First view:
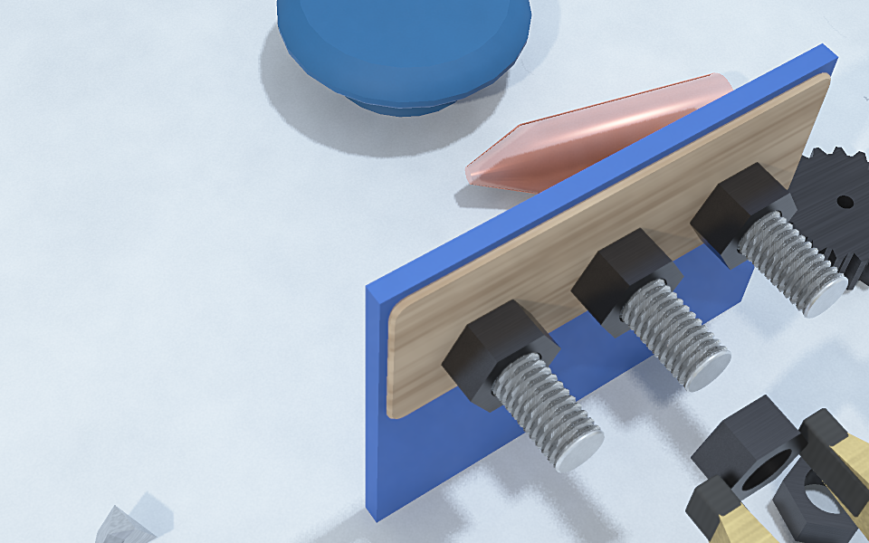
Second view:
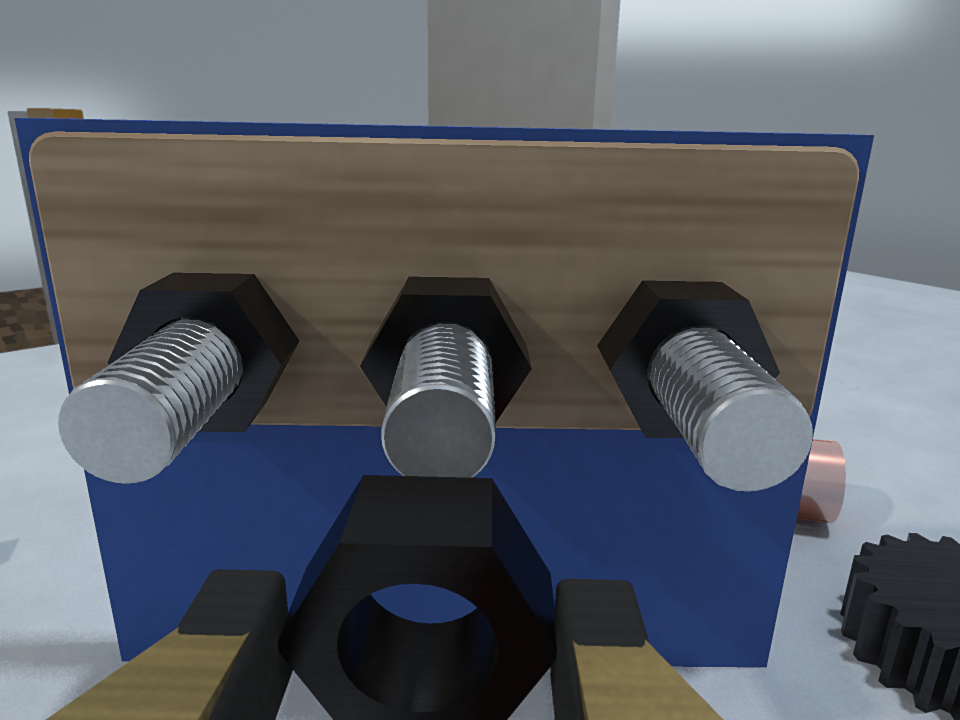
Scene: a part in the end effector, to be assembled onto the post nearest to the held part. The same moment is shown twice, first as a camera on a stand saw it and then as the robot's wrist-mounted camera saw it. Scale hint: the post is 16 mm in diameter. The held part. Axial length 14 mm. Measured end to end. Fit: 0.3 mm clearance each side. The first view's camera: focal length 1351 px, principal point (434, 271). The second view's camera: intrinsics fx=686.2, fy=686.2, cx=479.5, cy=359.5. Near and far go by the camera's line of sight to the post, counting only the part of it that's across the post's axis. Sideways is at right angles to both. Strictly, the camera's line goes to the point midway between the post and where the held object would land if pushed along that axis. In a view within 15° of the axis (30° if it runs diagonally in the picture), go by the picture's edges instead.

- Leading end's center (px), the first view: (732, 431)
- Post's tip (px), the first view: (710, 373)
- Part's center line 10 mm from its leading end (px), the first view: (757, 459)
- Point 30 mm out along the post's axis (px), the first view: (788, 458)
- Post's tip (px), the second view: (438, 438)
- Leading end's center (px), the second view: (428, 568)
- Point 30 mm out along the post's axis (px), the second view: (422, 582)
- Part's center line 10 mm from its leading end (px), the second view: (420, 626)
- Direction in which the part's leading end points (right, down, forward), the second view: [0.02, -0.34, 0.94]
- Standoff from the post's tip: 13 mm
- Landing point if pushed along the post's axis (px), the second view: (434, 509)
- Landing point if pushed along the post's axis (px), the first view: (700, 395)
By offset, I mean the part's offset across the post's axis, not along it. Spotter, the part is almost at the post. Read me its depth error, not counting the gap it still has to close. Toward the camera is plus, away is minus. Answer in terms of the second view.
-11 mm
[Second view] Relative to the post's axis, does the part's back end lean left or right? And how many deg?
Left, 1.4°
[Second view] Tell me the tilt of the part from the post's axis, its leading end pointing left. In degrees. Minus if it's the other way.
-1.4
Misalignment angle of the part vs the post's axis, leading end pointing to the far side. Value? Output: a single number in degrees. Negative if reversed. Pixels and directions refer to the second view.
-0.3
